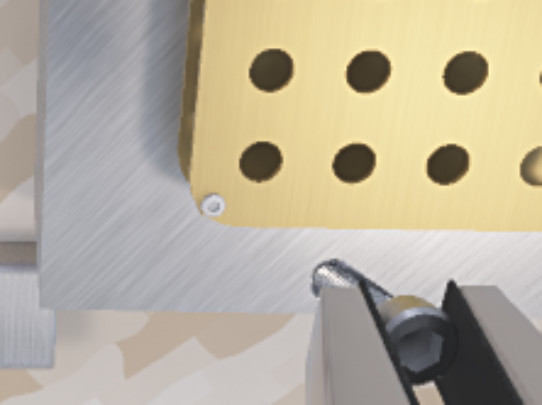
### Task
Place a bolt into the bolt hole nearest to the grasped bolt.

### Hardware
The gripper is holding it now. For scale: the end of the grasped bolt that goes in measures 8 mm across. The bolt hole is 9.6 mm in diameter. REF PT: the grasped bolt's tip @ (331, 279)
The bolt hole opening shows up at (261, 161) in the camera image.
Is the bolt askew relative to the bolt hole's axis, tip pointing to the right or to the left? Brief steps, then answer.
Tip at (331, 279)
30 mm back along its center line: (410, 341)
If it were straight, that would be at (386, 364)
The difference has a component of 20.7 px to the right
At about 6.89 px/mm, that's 20.7 / 6.89 = 3.0 mm
Its rear end leans asin(3.0 / 30) = 6° that way, so its tip points to the left
Final answer: Left
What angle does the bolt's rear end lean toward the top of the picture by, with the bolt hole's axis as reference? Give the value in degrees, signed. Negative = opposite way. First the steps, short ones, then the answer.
Tip at (331, 279)
30 mm back along its center line: (410, 341)
If it were straight, that would be at (386, 364)
The difference has a component of 21.8 px toward the top of the picture
At about 6.11 px/mm, that's 21.8 / 6.11 = 3.6 mm
Its rear end leans asin(3.6 / 30) = 7° that way, so its tip points toward the bottom of the picture
Final answer: 7
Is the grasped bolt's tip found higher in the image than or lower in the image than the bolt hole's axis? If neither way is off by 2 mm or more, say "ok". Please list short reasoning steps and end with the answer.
Tip at (331, 279), bolt hole at (261, 161)
Gap along the axis ≈ 56.7 mm
Pushed straight in, it lands at (260, 173)
Its miss has a component of 11.2 px toward the bottom of the picture
Scale that way ≈ 4.32 px/mm
Offset = 11.2 / 4.32 = 2.6 mm
Final answer: Lower
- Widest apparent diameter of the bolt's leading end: 45 px
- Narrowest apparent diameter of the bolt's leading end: 40 px
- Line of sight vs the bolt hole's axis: 22°
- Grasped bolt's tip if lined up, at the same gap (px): (331, 265)
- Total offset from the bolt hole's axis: 2.6 mm
